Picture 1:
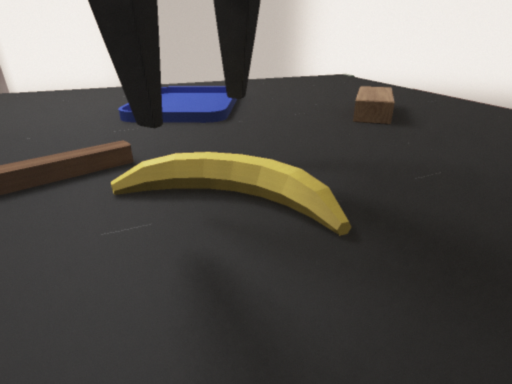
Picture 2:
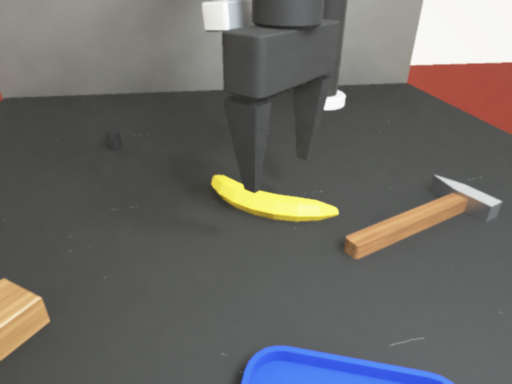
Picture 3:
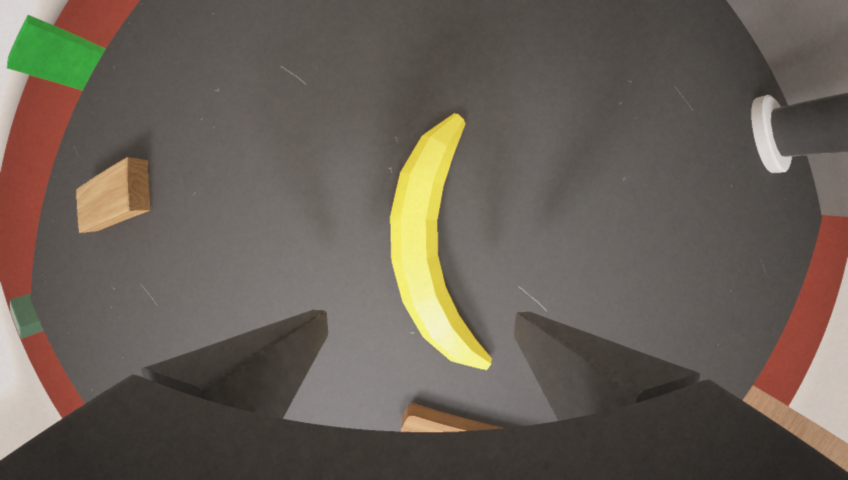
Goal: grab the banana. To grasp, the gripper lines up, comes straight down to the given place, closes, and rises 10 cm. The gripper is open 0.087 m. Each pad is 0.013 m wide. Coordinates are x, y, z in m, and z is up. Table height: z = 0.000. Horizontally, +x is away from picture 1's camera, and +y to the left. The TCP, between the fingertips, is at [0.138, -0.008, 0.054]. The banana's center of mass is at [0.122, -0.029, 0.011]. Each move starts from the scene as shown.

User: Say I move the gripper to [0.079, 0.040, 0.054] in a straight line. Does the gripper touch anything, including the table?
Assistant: No

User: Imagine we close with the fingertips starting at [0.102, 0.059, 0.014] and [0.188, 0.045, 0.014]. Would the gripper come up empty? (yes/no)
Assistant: yes
